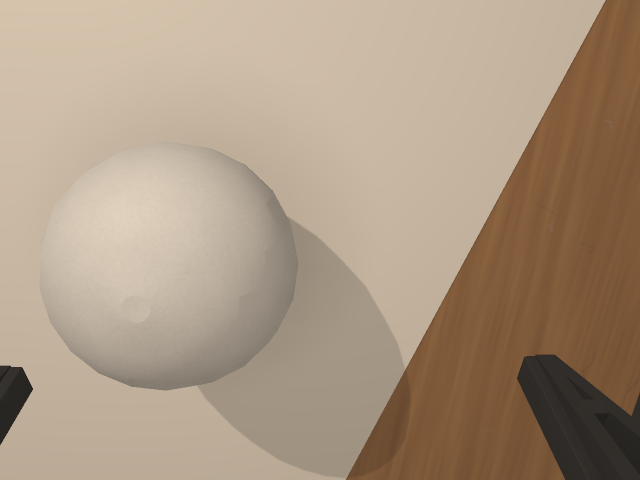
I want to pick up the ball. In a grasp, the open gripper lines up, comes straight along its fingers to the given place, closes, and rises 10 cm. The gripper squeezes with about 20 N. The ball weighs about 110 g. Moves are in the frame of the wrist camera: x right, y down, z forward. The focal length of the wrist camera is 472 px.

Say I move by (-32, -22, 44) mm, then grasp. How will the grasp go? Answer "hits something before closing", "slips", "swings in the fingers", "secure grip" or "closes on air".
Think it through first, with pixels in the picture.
Open fingertips: (13, 256) and (350, 251)
Their height above the table: 36 mm
Way in: clear.
The fingers overlap it by 37 mm from their tips.
Width at the pads: 71 mm
Once gripped, the pads press on it head-on.
Weight: about 110 g
Center of mass: (177, 264)
The pads can hold that.
Answer: secure grip

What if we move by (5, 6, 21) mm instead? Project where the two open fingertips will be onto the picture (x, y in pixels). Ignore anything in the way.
(103, 377) and (503, 369)

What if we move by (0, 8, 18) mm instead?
(76, 389) and (487, 380)

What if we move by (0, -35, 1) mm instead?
(33, 204) and (516, 198)

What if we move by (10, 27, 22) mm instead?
(124, 460) and (523, 449)

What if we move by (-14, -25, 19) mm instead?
(22, 250) and (430, 244)

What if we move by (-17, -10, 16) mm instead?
(0, 314) and (420, 307)
